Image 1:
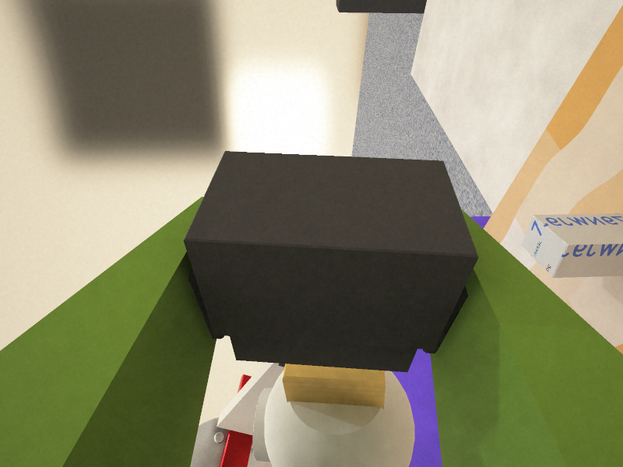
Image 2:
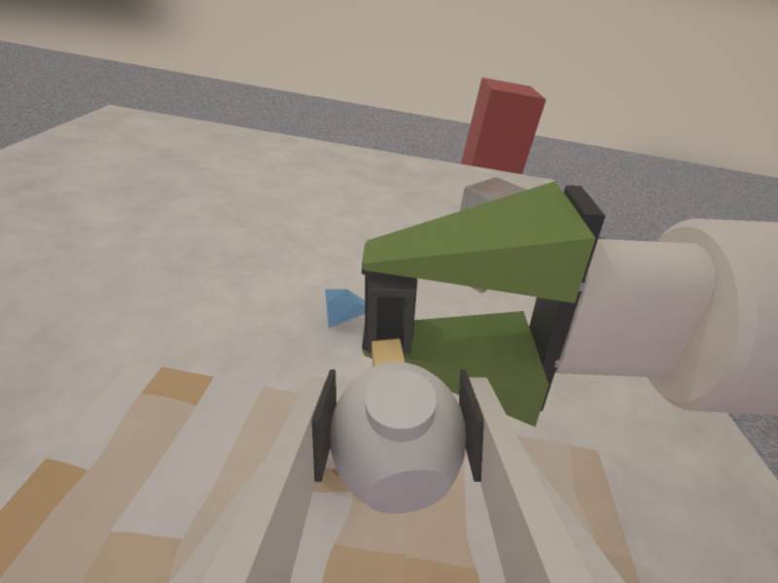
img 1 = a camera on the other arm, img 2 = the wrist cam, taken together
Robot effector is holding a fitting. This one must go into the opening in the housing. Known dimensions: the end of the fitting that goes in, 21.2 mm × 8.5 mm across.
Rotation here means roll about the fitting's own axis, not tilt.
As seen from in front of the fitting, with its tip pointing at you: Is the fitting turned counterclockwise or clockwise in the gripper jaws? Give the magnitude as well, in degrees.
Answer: counterclockwise, 1°
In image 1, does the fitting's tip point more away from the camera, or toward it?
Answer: toward
